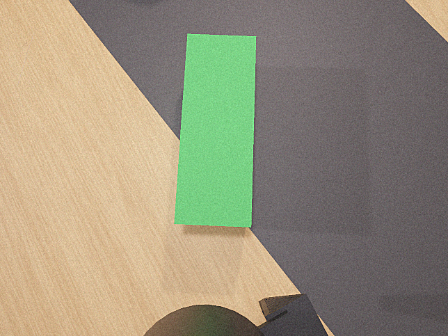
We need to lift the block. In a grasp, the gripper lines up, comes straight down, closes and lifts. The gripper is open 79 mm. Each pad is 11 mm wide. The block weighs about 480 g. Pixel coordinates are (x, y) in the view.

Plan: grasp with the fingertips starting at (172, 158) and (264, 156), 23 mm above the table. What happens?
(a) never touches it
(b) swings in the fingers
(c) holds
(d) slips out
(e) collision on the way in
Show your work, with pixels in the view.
Way in: clear.
The fingers overlap it by 43 mm from their tips.
Width at the pads: 55 mm
Once gripped, the pads press on it head-on.
Weight: about 480 g
Center of mass: (218, 134), 18 mm horizontally from the middle of where it's gripped
The pads can hold that.
Answer: c
